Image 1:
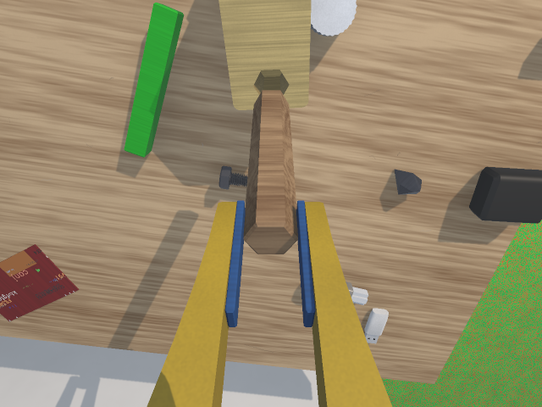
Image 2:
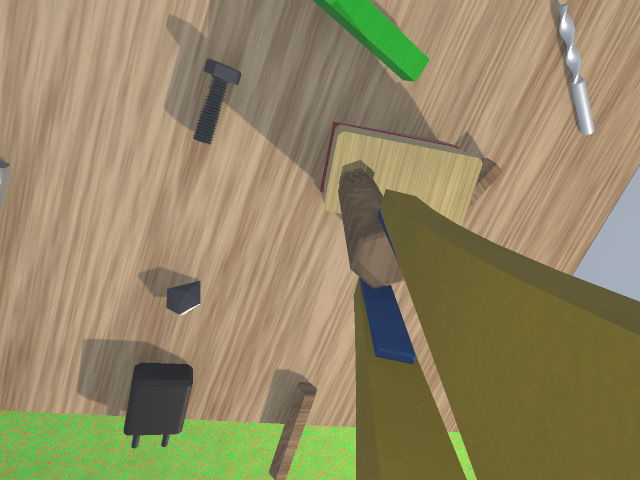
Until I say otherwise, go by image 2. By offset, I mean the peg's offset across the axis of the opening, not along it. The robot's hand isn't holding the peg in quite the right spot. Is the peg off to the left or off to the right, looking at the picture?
It's off to the left.
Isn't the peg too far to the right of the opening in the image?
No
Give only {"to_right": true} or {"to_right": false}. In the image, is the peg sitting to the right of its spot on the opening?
{"to_right": false}
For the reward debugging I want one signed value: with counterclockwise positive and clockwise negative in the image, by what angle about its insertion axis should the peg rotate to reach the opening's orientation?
3°
